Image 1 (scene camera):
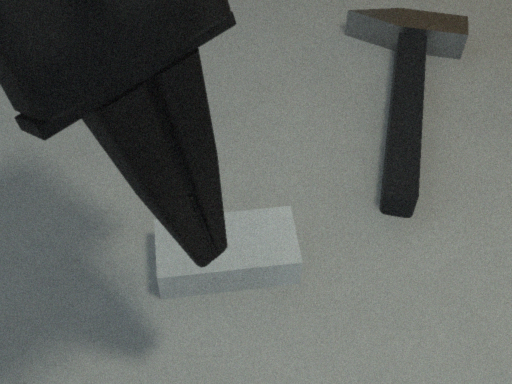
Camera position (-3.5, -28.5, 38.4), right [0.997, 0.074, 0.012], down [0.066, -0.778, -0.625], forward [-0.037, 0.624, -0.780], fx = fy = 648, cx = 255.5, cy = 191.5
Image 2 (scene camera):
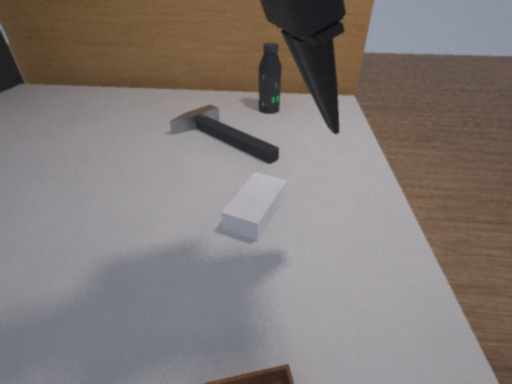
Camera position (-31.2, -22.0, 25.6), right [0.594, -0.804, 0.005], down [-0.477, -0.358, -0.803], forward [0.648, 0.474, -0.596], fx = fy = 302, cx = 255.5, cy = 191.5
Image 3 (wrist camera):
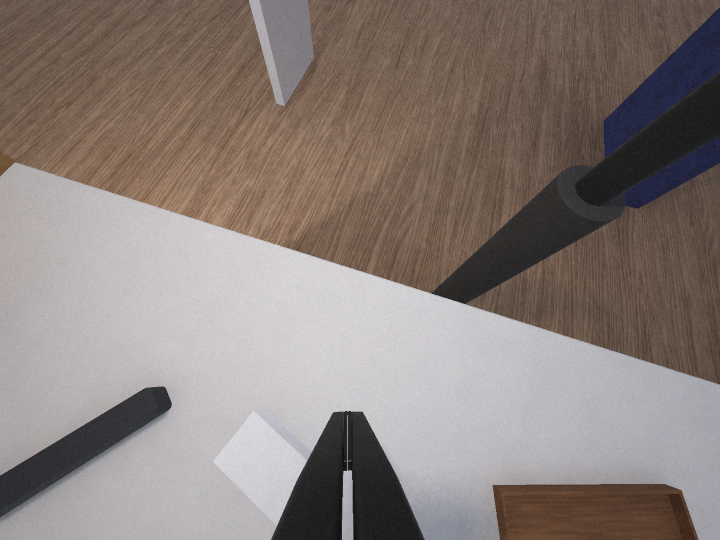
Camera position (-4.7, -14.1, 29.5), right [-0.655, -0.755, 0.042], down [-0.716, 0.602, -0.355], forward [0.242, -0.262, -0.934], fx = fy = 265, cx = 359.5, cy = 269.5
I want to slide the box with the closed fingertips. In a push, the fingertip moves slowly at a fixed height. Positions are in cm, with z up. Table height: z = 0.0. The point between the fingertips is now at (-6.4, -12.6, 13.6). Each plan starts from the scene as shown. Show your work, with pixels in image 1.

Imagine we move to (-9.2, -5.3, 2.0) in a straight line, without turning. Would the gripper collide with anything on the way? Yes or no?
Path of the gripper's tip: (212, 257) to (190, 257)
Height above the table: 13.6 cm to 2.0 cm
After 13.1 cm, a finger hits the box at (187, 257).
Answer: Yes

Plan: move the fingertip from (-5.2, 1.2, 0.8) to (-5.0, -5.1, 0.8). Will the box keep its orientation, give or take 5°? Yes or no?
Center of mass: (227, 251)
Path: (257, 195) to (253, 269)
Looking along the push, its line passes 1.9 cm left of the center of mass.
Pushing on the left turns it clockwise.
Answer: No

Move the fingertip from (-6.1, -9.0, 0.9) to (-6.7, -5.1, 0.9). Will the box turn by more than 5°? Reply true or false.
Center of mass: (227, 251)
Path: (232, 318) to (228, 265)
The line of the push goes through the center of mass.
That leaves almost no lever to turn it.
Answer: false

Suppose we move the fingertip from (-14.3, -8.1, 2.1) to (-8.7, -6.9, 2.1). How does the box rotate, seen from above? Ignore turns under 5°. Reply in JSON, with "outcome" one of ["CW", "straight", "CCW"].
Center of mass: (227, 251)
Path: (105, 287) to (193, 277)
Looking along the push, its line passes 2.2 cm right of the center of mass.
Pushing on the right turns it counterclockwise.
Answer: {"outcome": "CCW"}
